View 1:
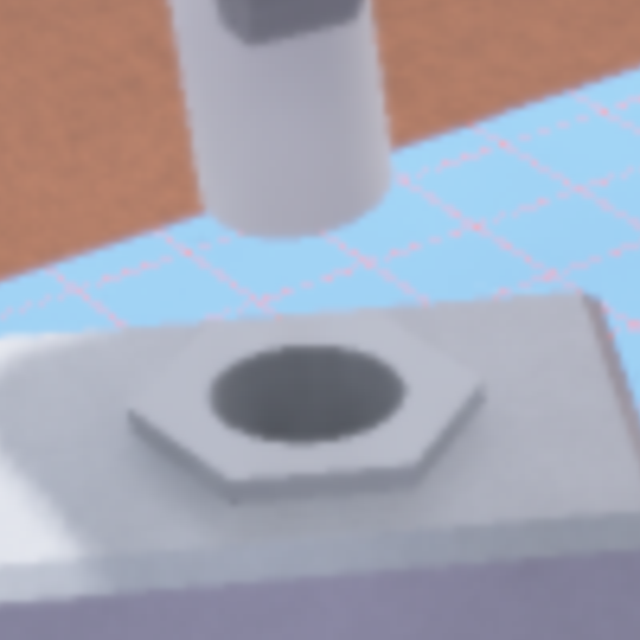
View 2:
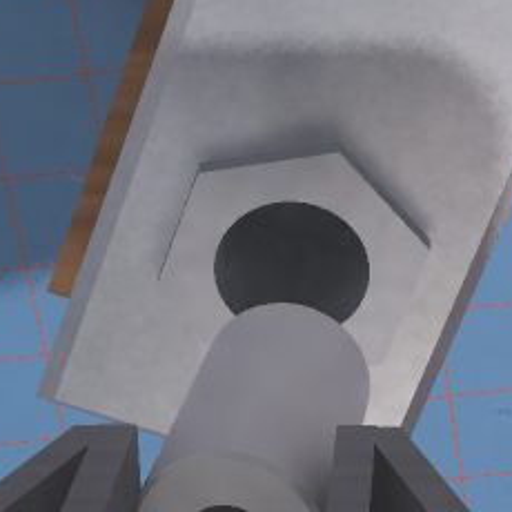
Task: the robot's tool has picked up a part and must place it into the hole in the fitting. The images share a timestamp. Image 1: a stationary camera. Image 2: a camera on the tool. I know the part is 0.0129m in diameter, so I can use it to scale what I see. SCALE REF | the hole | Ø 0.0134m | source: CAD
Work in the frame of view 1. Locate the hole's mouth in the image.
[306, 393]

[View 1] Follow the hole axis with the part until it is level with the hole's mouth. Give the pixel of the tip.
[306, 386]

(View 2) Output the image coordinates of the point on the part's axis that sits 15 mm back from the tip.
[247, 490]

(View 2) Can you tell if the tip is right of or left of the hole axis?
Right

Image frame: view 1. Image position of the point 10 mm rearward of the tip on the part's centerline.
[278, 55]

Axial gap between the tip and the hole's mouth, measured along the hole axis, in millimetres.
15.1 mm

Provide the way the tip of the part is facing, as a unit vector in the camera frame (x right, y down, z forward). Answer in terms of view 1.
[0.13, 0.91, 0.39]

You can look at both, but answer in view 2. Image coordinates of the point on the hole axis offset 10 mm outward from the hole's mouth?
[280, 338]

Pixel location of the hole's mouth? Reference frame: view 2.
[291, 271]

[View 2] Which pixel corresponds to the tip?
[286, 382]

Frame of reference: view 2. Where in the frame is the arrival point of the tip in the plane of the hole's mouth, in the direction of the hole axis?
[302, 275]

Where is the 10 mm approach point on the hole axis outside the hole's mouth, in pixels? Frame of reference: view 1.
[300, 258]

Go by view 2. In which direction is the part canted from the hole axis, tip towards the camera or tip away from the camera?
Away

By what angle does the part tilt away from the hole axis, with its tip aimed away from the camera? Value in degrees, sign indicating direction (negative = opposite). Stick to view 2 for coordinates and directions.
7

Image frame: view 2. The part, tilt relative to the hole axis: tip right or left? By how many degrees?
Right, 6°

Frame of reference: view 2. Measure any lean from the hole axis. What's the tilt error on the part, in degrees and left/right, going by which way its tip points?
6° right

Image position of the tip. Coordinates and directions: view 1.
[297, 182]

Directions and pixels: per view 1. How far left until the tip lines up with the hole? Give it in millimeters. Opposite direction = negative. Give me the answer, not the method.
0.0

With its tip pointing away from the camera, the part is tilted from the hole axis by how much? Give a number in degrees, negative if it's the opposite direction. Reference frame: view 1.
8
